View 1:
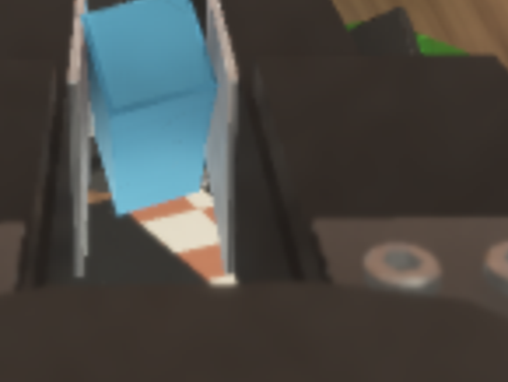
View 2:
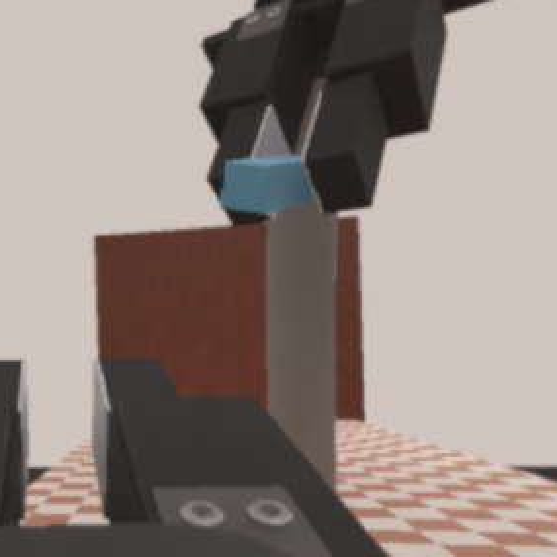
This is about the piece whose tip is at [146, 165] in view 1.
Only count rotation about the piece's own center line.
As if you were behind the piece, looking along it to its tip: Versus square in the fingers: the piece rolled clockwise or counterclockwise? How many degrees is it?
15.3° counterclockwise
